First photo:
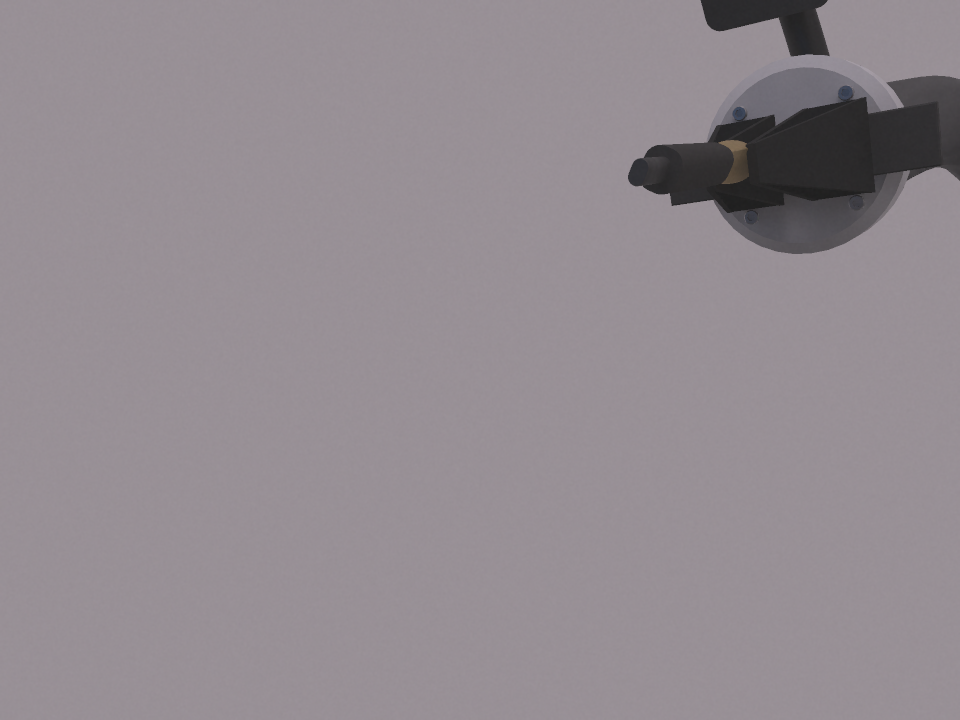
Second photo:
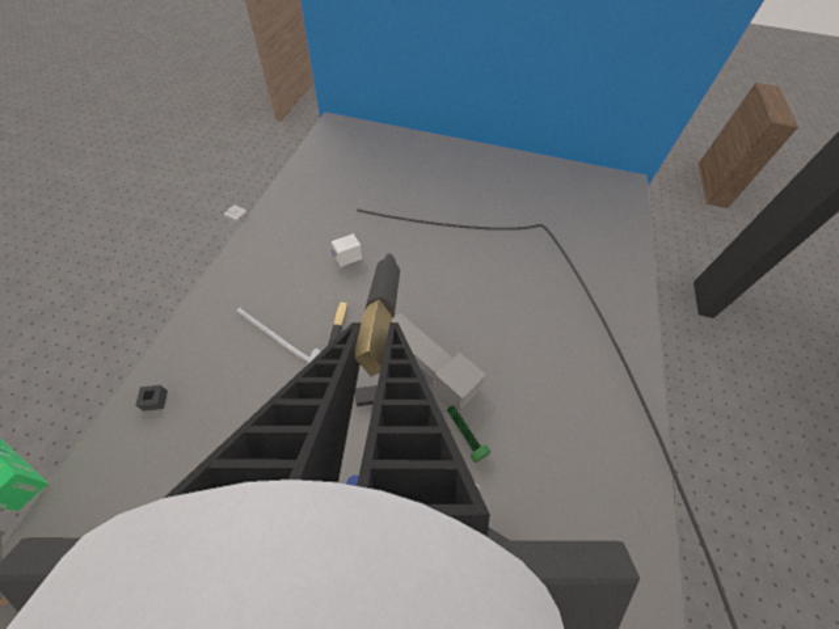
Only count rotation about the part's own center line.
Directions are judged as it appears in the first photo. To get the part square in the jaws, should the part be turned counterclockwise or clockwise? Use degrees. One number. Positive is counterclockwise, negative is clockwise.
+31.9
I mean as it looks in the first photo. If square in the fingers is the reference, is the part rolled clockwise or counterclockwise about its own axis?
Clockwise
